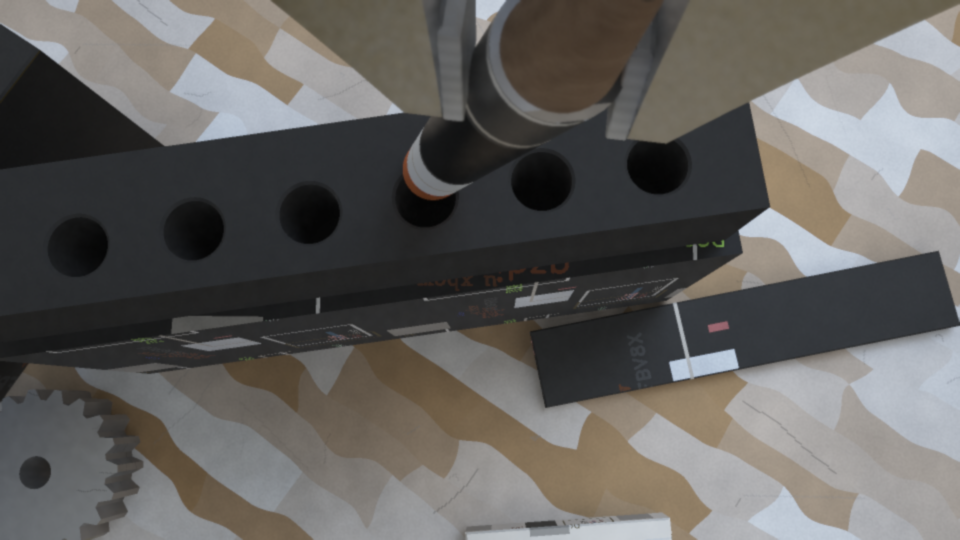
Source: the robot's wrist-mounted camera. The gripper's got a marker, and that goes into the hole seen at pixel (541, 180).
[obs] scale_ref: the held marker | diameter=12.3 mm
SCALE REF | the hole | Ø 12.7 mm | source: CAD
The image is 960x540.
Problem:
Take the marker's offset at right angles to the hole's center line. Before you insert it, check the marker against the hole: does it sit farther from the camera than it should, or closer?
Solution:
Farther

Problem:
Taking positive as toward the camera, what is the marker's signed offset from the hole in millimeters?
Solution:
-3 mm

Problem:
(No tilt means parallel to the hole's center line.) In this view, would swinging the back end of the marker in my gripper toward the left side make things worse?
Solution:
No

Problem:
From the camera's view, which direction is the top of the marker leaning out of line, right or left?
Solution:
Right

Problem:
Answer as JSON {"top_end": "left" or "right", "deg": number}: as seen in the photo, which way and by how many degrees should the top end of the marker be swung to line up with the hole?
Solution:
{"top_end": "left", "deg": 10}

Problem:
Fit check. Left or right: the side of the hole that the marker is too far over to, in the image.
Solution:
Left

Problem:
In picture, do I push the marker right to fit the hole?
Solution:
Yes

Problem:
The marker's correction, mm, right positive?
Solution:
22 mm

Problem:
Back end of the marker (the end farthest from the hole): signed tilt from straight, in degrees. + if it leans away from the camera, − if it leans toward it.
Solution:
-11°

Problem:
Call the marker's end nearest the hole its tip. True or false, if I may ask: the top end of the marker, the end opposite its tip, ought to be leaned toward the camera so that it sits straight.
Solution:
False

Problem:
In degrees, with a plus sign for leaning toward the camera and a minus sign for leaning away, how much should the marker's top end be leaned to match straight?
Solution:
-11°
